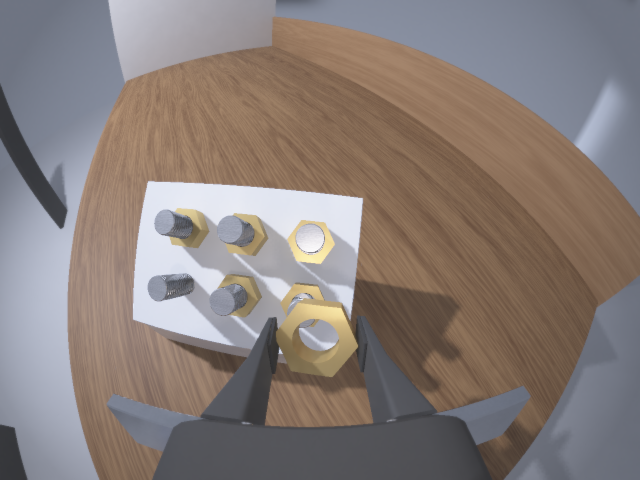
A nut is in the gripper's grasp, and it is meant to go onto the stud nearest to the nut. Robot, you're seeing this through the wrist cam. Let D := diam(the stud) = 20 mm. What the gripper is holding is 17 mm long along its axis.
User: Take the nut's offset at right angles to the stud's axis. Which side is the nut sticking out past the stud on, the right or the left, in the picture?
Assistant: right
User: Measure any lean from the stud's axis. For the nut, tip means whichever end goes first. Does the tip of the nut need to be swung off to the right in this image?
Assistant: No.
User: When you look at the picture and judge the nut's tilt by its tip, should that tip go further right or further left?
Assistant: The tip should go further left.
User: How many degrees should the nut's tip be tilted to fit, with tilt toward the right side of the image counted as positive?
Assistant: -7°
